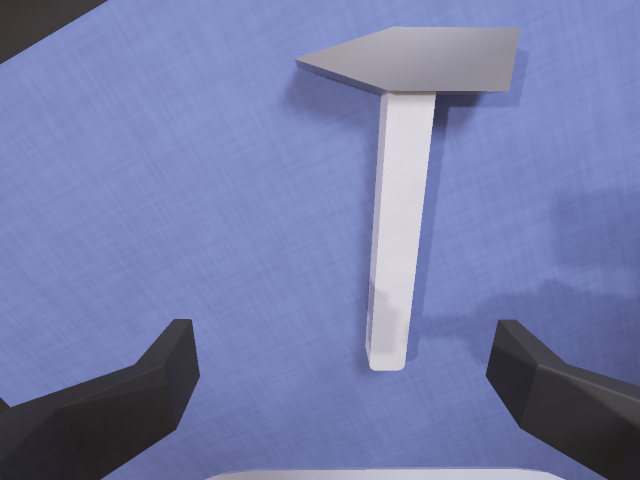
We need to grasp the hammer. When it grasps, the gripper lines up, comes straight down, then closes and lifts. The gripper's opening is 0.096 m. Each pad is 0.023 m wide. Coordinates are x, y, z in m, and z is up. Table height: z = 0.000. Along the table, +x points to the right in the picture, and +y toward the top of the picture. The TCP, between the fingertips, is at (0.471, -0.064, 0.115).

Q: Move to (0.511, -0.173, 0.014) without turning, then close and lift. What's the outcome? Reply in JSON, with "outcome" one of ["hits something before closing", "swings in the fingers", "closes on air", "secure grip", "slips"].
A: {"outcome": "closes on air"}

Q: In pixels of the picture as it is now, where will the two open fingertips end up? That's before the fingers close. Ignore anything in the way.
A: (317, 381) and (449, 380)

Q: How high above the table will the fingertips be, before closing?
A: 0.014 m

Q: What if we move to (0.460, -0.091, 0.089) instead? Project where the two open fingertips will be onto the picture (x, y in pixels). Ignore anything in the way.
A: (199, 361) and (425, 361)

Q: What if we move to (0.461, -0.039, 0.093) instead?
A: (180, 251) and (447, 252)

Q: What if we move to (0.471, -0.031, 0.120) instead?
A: (175, 262) and (520, 263)

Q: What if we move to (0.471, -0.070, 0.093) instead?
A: (217, 325) and (460, 325)

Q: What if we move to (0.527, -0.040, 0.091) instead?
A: (362, 251) and (617, 252)
